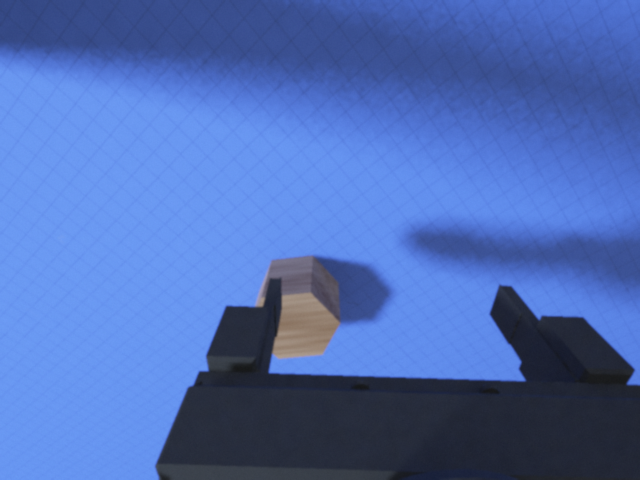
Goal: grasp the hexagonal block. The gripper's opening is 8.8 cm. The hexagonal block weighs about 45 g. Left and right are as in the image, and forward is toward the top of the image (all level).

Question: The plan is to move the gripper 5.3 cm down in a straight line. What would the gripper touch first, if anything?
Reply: Nothing
